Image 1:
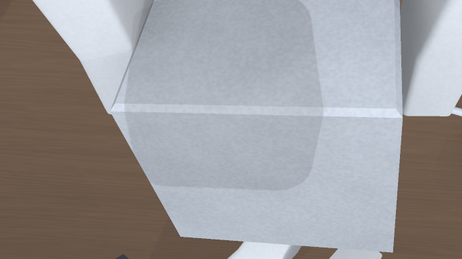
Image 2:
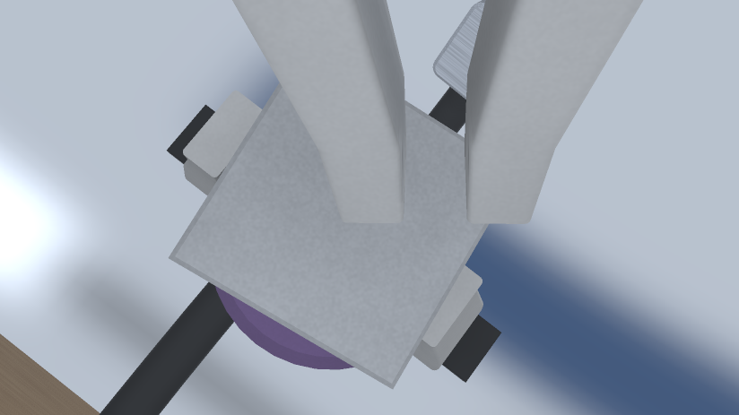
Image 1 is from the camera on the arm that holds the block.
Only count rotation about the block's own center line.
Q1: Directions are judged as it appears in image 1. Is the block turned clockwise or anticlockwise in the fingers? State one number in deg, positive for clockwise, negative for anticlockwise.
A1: +7

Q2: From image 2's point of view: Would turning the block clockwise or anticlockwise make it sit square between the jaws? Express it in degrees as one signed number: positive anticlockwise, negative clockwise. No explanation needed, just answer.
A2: -7
